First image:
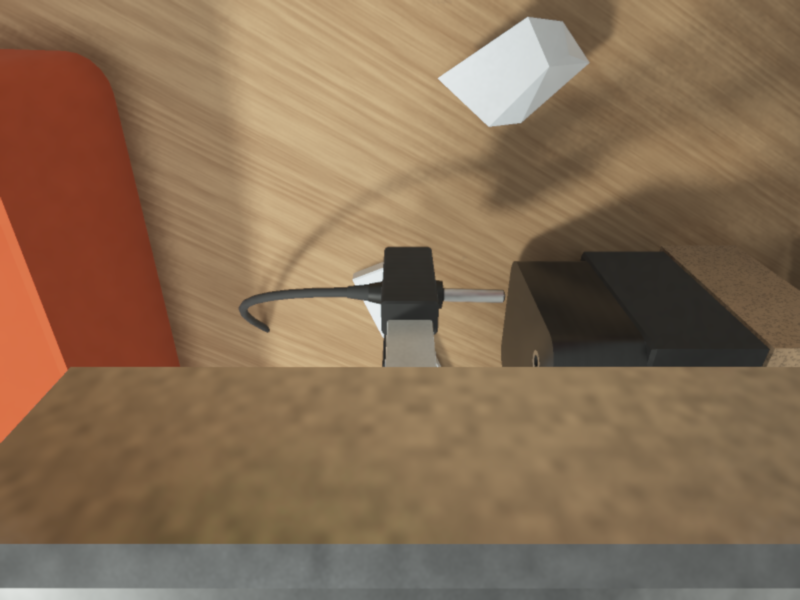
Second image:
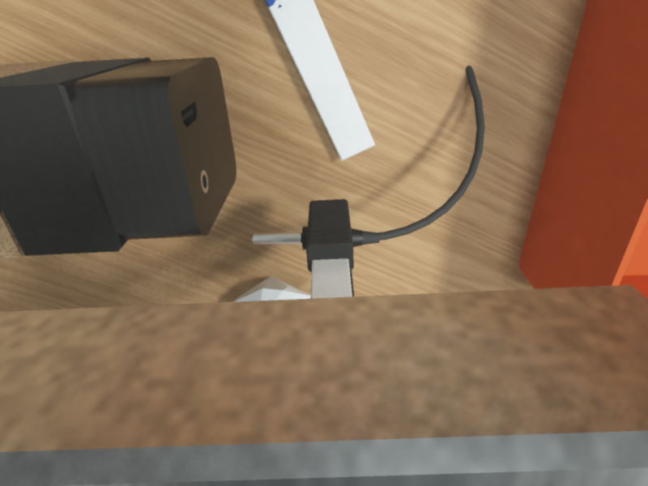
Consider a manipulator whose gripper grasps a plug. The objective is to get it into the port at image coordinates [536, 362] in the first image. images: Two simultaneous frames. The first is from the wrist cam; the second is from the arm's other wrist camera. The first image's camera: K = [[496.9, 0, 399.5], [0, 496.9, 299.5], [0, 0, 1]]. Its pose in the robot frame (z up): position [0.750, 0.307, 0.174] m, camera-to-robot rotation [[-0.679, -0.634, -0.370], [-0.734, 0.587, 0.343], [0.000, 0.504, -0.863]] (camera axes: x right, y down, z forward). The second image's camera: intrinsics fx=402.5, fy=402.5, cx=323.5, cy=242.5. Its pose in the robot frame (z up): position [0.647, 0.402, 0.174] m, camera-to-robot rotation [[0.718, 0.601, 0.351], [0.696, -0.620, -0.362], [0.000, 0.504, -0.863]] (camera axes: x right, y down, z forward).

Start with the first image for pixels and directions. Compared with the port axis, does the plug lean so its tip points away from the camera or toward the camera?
Away
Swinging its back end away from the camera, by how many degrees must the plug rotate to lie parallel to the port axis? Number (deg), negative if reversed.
2
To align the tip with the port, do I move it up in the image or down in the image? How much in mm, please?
Down, 20 mm
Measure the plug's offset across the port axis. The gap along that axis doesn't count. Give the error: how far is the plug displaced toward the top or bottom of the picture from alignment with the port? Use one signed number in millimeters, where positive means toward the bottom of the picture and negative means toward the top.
-20 mm
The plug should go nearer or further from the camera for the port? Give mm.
Further, 11 mm.
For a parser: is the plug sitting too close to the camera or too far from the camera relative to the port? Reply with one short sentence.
It is too close to the camera.
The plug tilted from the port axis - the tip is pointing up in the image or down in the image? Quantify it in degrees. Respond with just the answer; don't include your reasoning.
Down, 1°
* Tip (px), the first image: (504, 296)
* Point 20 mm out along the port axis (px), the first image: (471, 362)
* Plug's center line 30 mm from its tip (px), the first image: (399, 293)
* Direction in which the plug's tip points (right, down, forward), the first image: [1.00, 0.03, 0.03]
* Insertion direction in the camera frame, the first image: [1.00, 0.00, 0.00]
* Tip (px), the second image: (252, 238)
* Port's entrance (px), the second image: (204, 181)
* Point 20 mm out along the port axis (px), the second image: (266, 178)
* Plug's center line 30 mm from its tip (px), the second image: (336, 237)
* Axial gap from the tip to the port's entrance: 12 mm
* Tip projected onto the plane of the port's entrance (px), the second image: (218, 240)
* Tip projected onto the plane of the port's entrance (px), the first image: (545, 296)
